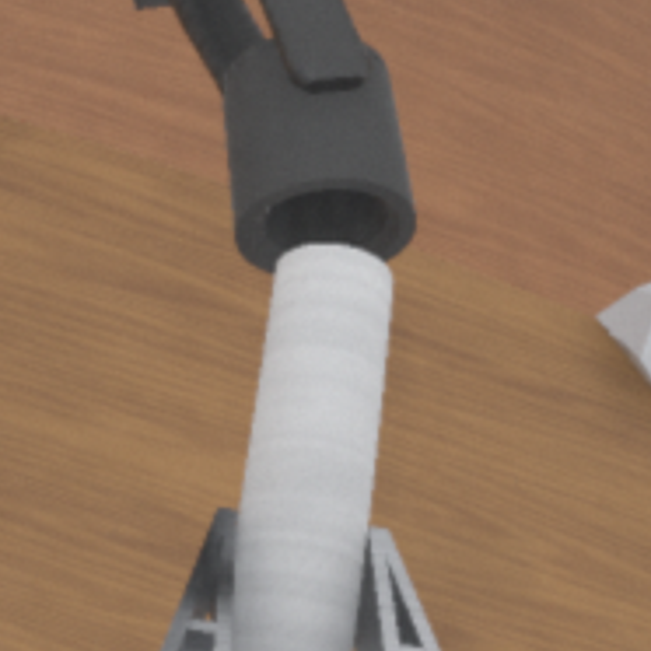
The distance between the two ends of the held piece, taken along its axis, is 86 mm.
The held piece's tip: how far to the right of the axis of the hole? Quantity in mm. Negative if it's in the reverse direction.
0

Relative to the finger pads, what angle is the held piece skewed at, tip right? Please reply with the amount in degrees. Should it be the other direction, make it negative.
2

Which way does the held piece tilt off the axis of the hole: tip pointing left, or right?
right

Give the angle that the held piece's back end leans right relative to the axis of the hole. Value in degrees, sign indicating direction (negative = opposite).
-12

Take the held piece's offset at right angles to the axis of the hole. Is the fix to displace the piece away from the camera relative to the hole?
Yes
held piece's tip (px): [334, 277]
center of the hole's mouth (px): [326, 232]
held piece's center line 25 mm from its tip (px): [315, 430]
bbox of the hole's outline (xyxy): [263, 196, 387, 265]
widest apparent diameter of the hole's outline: 124 px
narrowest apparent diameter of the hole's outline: 68 px
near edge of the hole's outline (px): [321, 197]
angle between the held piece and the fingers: 39°
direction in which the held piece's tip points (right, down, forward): [0.16, -0.93, 0.32]
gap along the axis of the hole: 11 mm
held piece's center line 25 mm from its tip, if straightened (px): [353, 432]
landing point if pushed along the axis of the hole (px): [326, 216]
